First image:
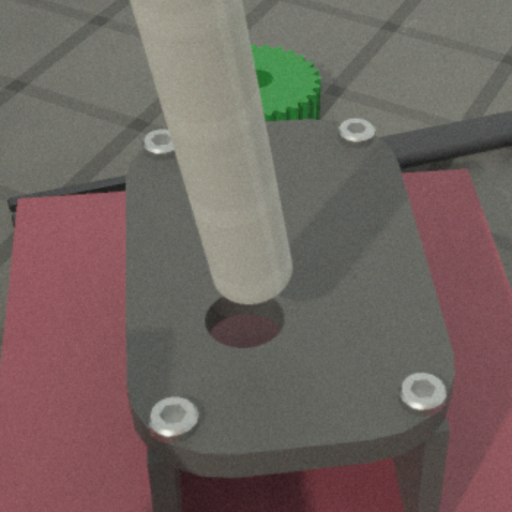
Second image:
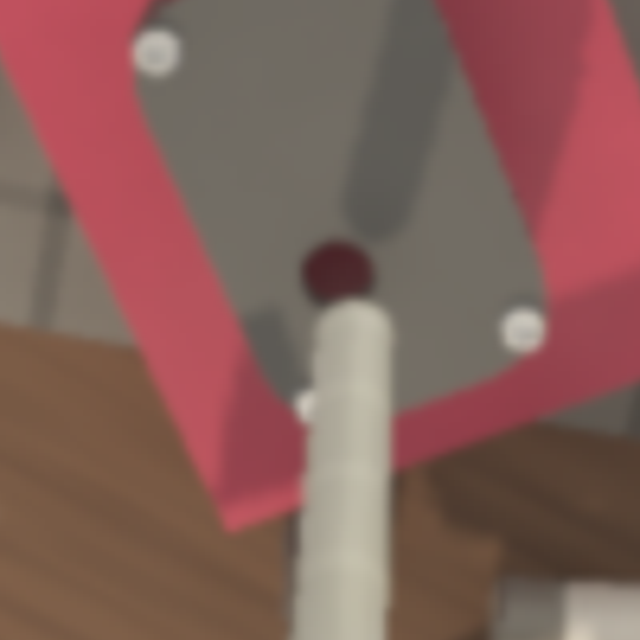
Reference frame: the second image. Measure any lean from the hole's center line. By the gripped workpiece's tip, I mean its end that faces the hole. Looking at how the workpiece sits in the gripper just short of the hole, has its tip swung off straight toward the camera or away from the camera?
Its tip has swung 15° toward the camera.
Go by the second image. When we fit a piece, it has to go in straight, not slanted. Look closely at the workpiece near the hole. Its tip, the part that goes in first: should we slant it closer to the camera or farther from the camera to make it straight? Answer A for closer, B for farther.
B
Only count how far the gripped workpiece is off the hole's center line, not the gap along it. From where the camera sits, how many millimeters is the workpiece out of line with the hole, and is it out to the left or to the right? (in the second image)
2.3 mm, to the right
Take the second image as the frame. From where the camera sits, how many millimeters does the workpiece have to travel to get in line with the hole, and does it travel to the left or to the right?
2.3 mm, to the left
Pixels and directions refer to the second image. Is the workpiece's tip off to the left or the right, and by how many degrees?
The right, 2°
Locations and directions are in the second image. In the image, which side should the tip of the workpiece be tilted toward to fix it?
Left
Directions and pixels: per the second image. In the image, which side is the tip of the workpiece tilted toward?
Right
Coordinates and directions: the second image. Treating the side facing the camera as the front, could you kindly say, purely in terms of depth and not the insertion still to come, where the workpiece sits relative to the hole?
Behind it
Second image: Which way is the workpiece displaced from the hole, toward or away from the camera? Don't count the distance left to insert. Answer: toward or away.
away
